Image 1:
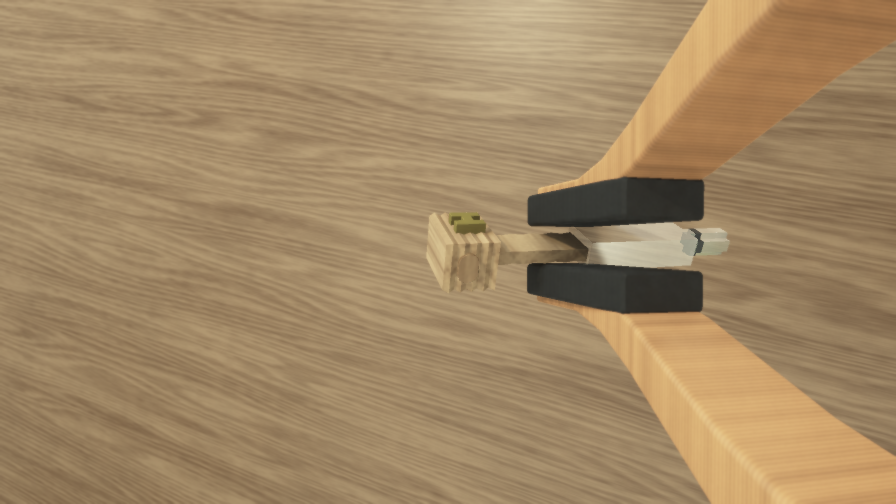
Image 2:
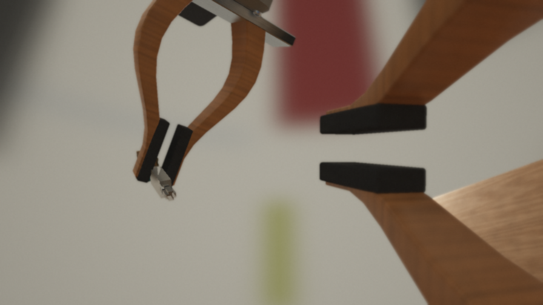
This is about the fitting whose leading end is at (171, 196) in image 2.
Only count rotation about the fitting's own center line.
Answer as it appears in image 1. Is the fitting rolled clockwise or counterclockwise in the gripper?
clockwise
